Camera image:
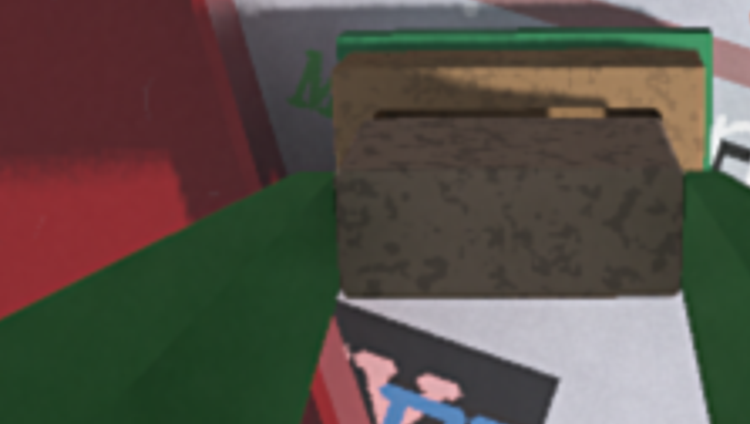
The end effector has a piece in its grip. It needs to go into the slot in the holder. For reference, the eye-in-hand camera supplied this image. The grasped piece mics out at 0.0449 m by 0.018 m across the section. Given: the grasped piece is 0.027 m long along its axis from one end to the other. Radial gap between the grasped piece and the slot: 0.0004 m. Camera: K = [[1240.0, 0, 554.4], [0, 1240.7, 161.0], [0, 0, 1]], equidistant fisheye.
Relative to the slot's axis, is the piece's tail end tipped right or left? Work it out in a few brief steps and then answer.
Leading end at (512, 175)
20 mm back along its center line: (510, 219)
If it were straight, that would be at (501, 215)
The difference has a component of 10.0 px right
At about 7.49 px/mm, that's 10.0 / 7.49 = 1.3 mm
Its tail end leans asin(1.3 / 20) = 4° that way, so its leading end points left
Answer: Right
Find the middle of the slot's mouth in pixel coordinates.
(517, 166)
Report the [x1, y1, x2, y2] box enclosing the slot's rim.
[372, 107, 663, 223]
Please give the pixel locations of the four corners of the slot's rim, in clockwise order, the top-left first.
(372, 109), (663, 107), (662, 223), (378, 223)
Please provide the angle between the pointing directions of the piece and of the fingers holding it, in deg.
1
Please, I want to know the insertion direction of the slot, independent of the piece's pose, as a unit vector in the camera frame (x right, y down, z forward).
[0.04, -0.25, 0.97]
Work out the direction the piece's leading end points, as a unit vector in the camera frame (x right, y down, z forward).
[-0.02, -0.28, 0.96]
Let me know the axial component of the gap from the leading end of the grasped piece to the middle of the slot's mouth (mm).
10.5
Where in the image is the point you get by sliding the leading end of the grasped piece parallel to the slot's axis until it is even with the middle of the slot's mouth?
(517, 158)
